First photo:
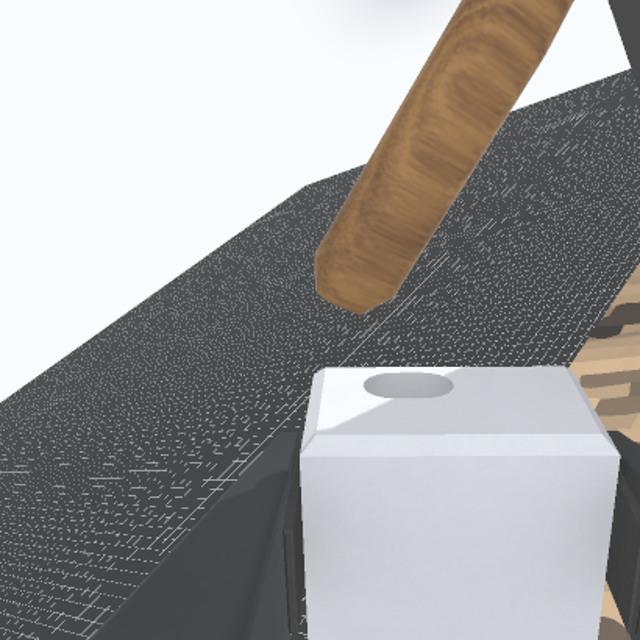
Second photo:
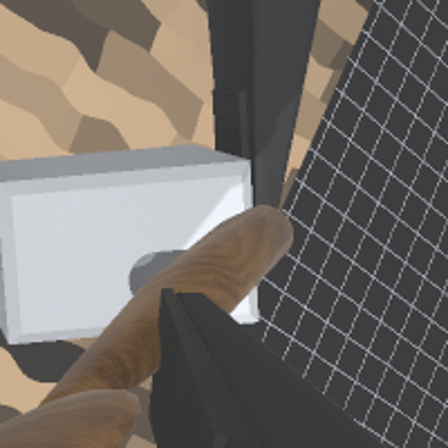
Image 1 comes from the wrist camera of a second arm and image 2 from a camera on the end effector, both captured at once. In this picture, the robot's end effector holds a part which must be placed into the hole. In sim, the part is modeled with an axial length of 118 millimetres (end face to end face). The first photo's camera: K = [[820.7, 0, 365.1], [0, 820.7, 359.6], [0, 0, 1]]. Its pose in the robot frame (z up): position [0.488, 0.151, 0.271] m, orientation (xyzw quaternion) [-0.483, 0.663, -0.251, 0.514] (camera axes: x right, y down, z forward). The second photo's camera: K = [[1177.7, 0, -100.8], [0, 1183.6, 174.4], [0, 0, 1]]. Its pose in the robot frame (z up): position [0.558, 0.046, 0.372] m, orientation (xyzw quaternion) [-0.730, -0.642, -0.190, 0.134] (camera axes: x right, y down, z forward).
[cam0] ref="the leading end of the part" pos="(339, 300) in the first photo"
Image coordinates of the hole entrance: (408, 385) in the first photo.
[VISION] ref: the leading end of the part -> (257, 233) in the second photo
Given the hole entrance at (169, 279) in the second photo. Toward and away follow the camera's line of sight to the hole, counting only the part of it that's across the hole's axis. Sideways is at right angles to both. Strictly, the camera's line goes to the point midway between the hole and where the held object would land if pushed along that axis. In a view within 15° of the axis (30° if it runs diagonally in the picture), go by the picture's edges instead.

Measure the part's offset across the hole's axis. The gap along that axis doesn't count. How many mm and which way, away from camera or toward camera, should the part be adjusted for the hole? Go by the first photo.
9.2 mm away from the camera.
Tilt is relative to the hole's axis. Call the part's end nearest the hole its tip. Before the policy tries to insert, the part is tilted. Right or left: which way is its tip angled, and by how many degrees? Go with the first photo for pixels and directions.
Left, 31 degrees
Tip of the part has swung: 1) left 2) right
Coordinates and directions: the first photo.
1
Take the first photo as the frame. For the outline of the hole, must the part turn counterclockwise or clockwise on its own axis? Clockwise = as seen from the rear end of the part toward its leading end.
Clockwise
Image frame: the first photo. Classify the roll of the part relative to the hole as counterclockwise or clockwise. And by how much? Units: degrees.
Counterclockwise, 26°
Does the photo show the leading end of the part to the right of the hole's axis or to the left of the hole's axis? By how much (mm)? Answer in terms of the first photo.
Left, 9.5 mm
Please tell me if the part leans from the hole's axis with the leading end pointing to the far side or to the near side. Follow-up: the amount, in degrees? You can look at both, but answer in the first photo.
Near side, 3°
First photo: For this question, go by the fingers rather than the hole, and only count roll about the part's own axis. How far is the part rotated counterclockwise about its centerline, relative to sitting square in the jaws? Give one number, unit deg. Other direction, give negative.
33
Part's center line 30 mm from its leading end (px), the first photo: (464, 93)
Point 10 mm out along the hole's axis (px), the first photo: (409, 321)
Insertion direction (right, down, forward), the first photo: [0.01, 0.92, 0.38]
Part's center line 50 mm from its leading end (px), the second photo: (154, 329)
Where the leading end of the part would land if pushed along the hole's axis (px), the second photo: (224, 217)
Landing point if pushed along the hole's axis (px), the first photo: (341, 412)
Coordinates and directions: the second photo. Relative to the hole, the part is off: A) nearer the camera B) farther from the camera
B
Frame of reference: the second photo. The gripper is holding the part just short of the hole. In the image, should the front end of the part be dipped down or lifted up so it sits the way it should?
down
